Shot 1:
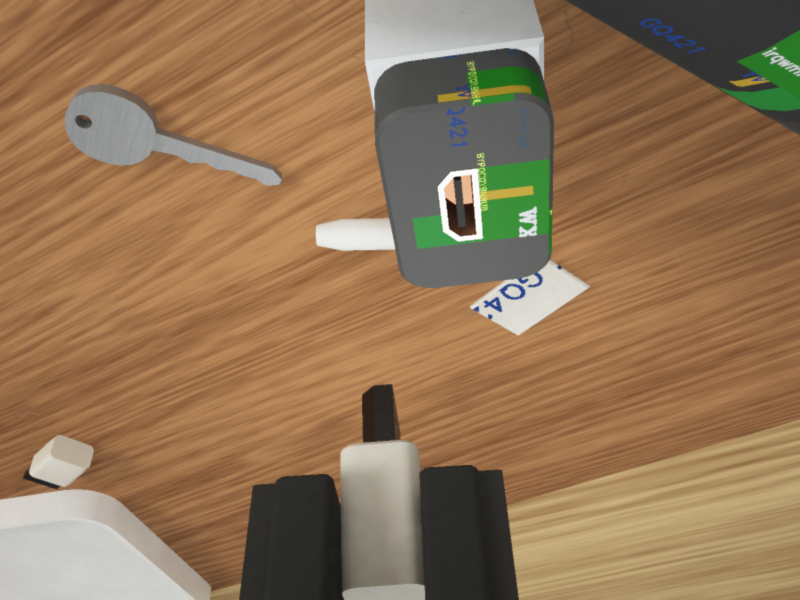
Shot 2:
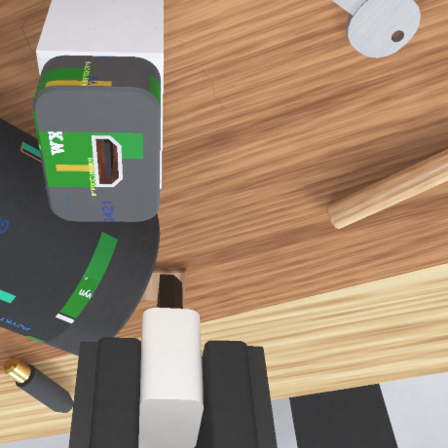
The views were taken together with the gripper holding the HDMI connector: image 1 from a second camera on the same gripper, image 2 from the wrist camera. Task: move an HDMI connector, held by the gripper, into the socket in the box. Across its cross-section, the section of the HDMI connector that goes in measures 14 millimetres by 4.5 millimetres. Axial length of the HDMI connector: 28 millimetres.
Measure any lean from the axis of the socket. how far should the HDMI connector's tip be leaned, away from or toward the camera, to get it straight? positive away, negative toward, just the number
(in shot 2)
-5°
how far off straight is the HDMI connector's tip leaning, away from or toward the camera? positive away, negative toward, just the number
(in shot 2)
+5°
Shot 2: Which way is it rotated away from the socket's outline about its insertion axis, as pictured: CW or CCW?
CW
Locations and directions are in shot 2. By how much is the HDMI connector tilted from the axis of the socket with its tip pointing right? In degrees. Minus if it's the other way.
+1
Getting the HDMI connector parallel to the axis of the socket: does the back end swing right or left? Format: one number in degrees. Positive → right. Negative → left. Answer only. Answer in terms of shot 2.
+1
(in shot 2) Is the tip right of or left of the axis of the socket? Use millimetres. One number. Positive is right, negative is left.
+14.9
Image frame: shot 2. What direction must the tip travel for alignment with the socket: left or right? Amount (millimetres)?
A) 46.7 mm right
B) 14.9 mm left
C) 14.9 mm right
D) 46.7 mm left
B
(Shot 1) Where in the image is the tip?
[381, 408]
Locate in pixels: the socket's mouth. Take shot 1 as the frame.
[460, 207]
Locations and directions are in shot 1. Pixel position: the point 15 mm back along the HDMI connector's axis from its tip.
[384, 507]
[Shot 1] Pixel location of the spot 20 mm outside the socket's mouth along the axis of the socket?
[470, 289]
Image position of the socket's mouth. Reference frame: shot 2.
[107, 162]
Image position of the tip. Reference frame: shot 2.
[168, 298]
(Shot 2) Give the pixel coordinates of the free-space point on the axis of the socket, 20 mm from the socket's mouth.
[101, 219]
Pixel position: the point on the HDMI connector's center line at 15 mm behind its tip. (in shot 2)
[168, 361]
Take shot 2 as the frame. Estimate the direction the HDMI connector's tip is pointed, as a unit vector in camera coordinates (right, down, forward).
[-0.01, -0.64, 0.77]
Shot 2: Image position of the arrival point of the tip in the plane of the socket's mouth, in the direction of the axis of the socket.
[167, 164]
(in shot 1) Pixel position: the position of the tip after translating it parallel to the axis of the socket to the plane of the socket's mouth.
[377, 215]
